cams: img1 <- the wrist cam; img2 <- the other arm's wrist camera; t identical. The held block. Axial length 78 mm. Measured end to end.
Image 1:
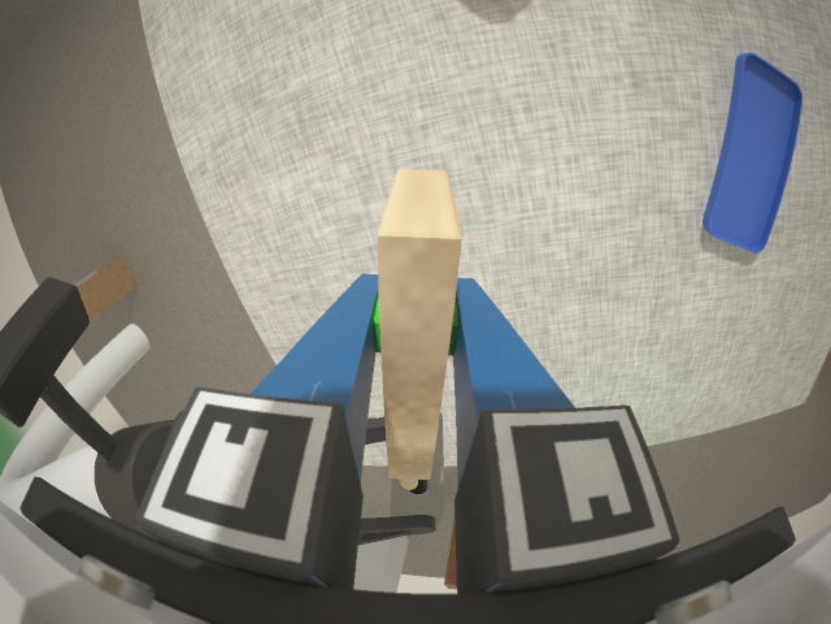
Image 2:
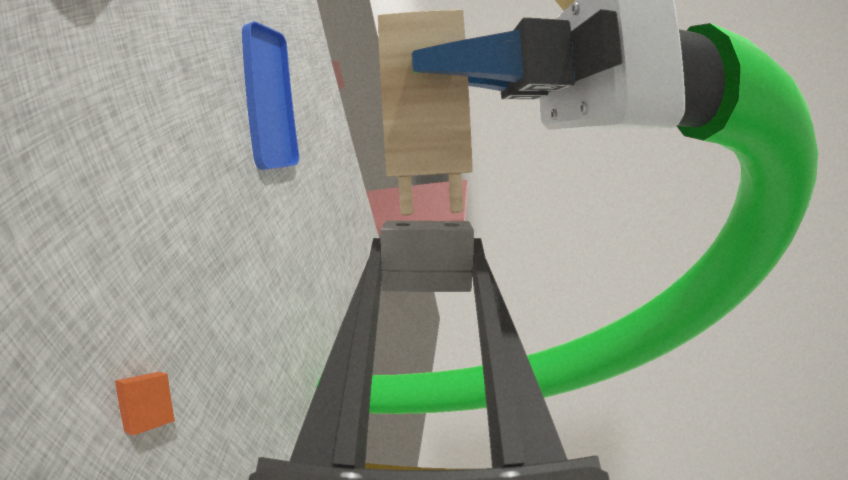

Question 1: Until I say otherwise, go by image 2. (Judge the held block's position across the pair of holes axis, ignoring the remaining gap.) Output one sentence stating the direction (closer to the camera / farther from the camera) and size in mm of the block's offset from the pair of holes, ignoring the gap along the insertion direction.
The block is 3 mm closer to the camera.

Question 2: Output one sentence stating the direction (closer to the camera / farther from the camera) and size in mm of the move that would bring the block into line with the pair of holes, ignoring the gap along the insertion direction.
Move it 3 mm farther from the camera.

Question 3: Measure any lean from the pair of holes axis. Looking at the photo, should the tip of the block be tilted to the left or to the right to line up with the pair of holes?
To the left.

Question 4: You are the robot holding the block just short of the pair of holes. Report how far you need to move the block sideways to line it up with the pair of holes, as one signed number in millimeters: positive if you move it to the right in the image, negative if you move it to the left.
-2 mm

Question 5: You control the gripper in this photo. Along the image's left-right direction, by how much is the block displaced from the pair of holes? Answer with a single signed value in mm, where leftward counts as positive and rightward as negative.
-2 mm
